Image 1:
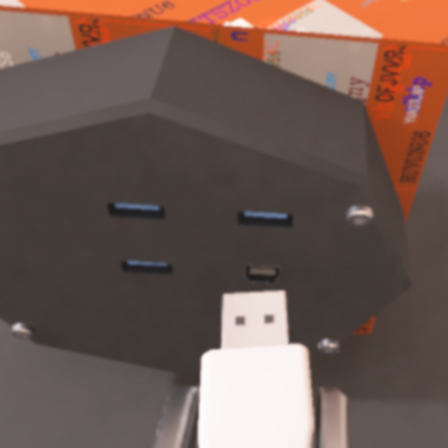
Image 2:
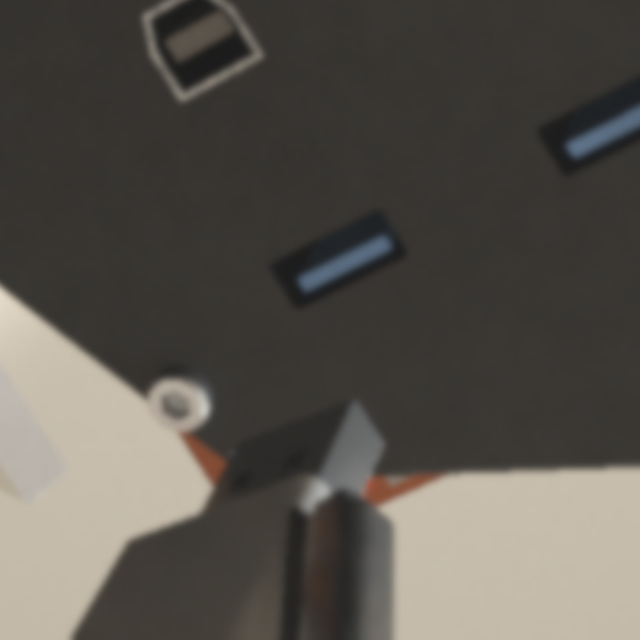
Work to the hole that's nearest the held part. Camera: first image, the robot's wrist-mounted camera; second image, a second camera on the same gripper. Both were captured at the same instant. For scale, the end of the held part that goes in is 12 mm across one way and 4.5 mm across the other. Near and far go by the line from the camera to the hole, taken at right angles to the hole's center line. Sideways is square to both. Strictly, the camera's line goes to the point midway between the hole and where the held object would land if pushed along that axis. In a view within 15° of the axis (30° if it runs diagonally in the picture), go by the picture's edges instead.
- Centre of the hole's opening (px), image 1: (265, 219)
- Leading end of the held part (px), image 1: (254, 297)
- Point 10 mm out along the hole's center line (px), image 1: (261, 259)
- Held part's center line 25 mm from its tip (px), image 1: (256, 439)
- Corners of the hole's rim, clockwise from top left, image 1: (237, 211), (293, 215), (292, 228), (237, 224)
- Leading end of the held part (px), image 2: (309, 442)
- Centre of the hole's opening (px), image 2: (337, 260)
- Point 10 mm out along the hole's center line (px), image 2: (310, 320)
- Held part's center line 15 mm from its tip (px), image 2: (238, 591)
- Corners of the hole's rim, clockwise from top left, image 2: (266, 265), (380, 207), (410, 255), (296, 311)
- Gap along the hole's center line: 21 mm
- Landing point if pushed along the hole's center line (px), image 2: (367, 298)
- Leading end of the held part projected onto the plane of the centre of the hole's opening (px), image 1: (264, 208)

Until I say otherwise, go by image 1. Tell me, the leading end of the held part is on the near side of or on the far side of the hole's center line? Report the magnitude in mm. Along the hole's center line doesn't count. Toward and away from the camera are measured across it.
Near side, 4 mm

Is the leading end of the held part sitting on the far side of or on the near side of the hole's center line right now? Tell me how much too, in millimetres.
Near side, 4 mm

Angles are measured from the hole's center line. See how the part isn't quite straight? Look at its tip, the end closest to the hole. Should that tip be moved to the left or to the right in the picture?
Right

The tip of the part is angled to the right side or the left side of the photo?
It is angled to the left side.

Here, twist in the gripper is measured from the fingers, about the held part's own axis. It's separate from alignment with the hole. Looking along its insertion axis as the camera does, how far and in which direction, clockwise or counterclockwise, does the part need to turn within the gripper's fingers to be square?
It needs to turn 6.6° counterclockwise in the fingers.

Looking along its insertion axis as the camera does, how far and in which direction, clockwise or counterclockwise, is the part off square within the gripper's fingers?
It's 6.6° clockwise off square in the fingers.

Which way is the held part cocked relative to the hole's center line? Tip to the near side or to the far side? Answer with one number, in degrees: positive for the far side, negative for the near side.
1.8

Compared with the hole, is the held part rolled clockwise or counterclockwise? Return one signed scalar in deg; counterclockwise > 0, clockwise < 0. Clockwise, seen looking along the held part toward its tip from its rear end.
-0.3

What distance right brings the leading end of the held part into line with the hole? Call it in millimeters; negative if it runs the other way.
1

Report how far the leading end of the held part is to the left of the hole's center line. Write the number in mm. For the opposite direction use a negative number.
1
